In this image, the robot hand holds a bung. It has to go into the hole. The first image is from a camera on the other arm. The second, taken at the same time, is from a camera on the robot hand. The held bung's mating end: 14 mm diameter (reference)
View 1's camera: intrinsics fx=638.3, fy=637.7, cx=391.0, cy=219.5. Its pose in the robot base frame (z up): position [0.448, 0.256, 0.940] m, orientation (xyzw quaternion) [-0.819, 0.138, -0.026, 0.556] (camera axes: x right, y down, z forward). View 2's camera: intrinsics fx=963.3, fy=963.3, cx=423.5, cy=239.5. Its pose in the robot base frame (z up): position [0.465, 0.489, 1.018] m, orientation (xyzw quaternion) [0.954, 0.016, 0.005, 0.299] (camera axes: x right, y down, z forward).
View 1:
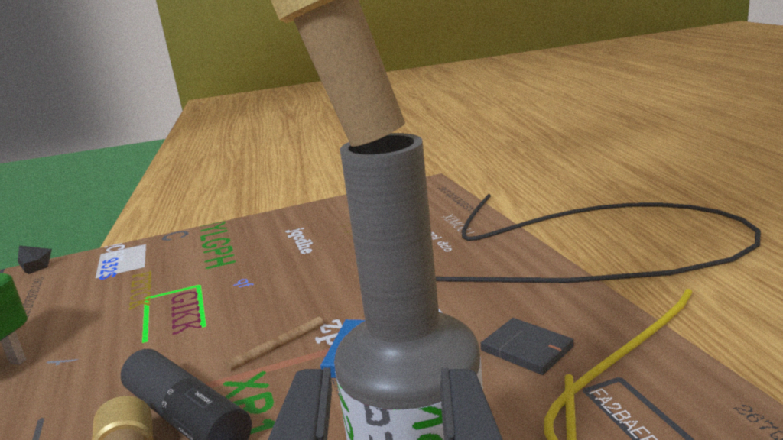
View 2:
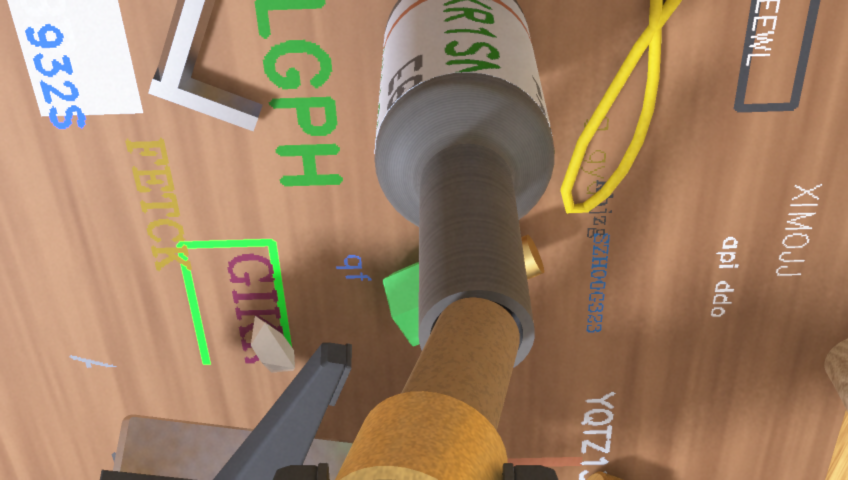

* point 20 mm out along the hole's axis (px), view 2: (482, 428)
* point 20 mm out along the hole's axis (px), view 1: (369, 52)
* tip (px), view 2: (477, 334)
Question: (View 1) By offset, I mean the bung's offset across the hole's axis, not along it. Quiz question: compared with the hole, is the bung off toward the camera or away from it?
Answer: Away from it
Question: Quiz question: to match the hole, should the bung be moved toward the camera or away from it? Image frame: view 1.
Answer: Toward it
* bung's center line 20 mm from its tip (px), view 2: (449, 409)
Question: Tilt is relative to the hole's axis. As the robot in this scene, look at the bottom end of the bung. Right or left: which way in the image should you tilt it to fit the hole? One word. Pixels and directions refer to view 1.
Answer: left
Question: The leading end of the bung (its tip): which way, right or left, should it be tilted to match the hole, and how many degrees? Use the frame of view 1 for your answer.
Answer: Left, 16°
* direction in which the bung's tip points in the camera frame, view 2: [0.24, -0.43, 0.87]
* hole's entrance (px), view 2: (476, 335)
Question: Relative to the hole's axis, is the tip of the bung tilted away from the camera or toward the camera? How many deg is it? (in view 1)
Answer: 5° toward
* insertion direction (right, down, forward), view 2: [0.00, -0.57, 0.82]
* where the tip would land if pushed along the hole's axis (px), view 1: (378, 142)
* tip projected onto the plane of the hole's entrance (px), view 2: (477, 326)
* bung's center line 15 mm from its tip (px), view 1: (351, 69)
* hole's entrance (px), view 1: (381, 144)
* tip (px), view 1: (377, 133)
